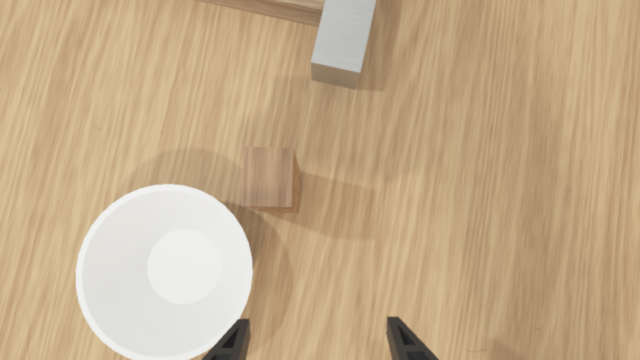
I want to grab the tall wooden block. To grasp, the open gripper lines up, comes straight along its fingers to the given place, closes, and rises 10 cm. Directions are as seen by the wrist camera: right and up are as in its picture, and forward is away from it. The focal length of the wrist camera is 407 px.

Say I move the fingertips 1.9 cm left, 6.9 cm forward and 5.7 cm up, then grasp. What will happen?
It's held firmly, and lifts cleanly.

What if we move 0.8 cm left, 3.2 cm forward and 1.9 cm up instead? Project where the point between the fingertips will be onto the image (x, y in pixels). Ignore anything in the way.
(301, 262)

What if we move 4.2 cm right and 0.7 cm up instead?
(419, 310)

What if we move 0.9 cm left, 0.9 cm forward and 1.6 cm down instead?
(296, 355)

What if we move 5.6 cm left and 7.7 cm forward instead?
(224, 280)

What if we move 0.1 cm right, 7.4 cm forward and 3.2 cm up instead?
(320, 227)

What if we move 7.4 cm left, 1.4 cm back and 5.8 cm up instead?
(120, 185)
